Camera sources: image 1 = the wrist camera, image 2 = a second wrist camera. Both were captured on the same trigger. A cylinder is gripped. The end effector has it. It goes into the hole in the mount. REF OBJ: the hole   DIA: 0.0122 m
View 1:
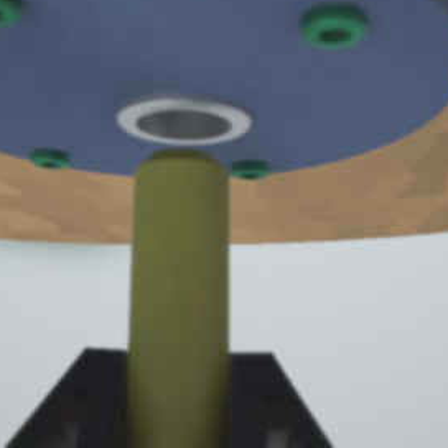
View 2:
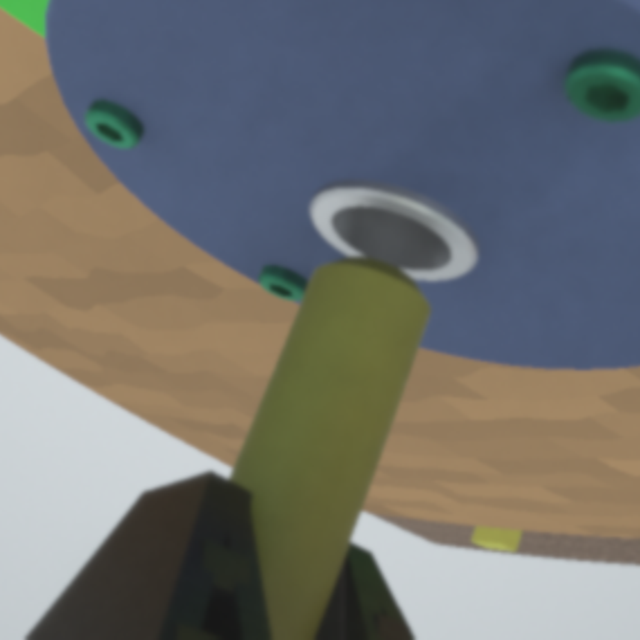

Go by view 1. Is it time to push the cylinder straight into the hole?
Yes. It's lined up and straight, so slide it straight in.
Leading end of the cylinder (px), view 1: (182, 157)
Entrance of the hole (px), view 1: (183, 126)
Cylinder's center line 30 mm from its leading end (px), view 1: (178, 400)
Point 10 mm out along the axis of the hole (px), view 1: (181, 203)
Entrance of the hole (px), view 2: (390, 239)
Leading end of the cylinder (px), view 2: (377, 276)
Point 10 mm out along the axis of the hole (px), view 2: (357, 331)
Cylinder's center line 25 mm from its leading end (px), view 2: (283, 523)
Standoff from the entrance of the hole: 4.1 mm
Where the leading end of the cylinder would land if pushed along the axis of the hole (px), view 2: (391, 239)
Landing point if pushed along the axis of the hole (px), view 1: (183, 125)
